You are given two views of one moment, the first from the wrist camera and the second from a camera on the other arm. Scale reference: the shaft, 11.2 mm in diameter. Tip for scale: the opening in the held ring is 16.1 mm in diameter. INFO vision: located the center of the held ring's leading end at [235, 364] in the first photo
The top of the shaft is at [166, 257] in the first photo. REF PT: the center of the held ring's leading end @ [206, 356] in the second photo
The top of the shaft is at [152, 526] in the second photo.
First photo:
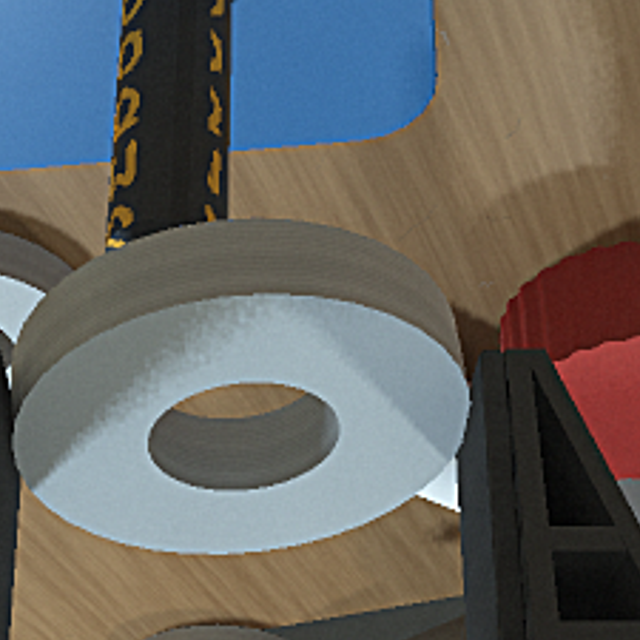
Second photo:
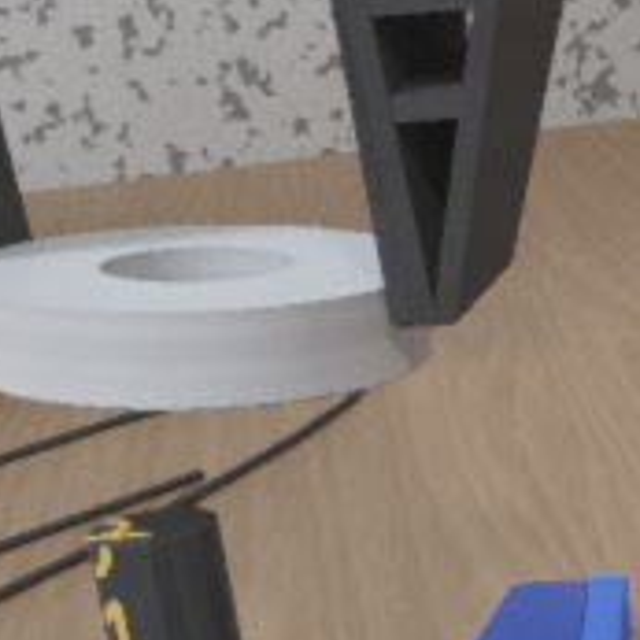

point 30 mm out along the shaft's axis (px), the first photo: [153, 546]
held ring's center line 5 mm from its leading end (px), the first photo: [241, 412]
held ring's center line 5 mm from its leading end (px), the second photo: [201, 296]
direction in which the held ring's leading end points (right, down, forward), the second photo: [-0.01, 0.92, 0.39]
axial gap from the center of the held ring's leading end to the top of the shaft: 14 mm
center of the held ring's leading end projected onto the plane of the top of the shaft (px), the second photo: [235, 514]
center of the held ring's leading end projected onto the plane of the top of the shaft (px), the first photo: [237, 239]

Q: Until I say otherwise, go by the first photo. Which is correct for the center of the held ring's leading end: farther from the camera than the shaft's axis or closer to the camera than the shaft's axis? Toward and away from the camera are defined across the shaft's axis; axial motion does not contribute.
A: closer

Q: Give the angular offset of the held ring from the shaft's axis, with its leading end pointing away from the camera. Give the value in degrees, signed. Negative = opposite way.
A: 2

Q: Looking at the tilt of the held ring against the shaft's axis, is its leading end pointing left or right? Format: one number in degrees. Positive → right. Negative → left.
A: -6

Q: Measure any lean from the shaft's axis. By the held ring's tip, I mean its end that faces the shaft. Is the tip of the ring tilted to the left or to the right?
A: The tip is tilted to the left.
